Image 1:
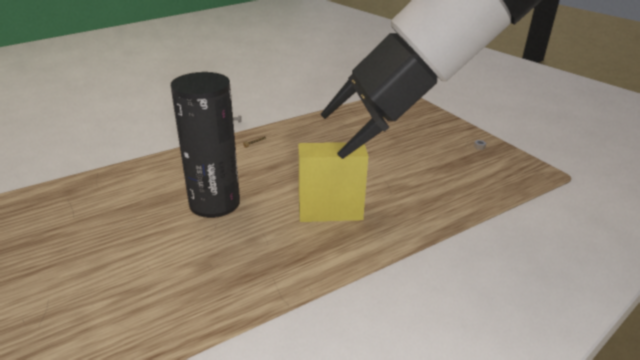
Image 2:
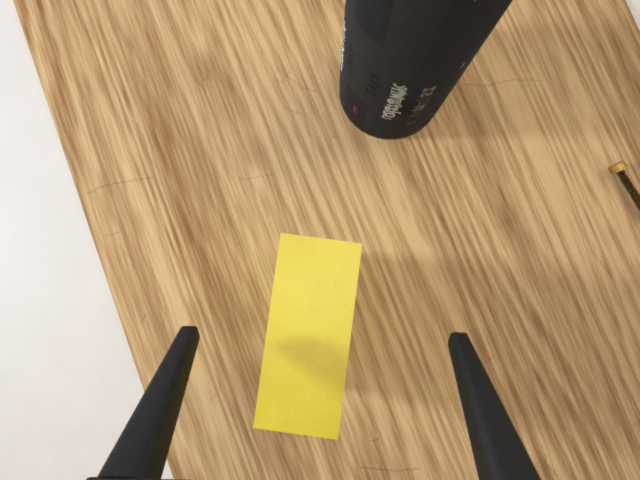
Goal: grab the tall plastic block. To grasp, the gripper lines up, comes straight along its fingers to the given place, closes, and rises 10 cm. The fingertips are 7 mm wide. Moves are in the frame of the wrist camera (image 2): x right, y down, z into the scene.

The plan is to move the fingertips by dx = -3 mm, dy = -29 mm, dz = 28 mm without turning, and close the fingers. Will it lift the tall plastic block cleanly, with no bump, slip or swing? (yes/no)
yes

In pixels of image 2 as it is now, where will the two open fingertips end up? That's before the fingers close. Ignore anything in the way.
(211, 237) and (417, 241)

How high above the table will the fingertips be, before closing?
62 mm
